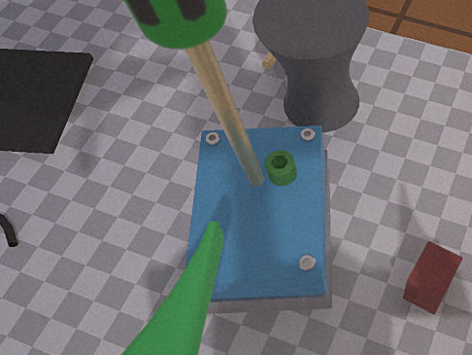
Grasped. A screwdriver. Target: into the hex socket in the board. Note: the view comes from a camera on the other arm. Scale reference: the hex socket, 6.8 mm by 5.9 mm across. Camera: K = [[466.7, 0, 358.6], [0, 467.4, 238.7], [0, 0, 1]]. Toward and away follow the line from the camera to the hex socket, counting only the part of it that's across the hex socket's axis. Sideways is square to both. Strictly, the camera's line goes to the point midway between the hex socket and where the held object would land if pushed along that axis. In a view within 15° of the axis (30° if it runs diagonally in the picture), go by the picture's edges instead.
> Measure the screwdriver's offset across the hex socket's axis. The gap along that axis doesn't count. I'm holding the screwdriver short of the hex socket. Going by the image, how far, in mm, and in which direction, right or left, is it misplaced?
10.1 mm, left
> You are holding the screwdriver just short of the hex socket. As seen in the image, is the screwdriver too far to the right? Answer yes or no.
No
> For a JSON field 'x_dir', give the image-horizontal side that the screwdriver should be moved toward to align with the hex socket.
right
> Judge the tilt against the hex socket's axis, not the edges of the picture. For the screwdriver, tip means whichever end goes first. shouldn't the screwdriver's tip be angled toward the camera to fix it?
yes
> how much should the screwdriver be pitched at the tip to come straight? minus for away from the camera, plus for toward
+6°
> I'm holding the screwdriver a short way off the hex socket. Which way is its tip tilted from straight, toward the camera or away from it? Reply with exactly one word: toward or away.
away
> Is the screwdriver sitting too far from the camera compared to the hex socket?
No
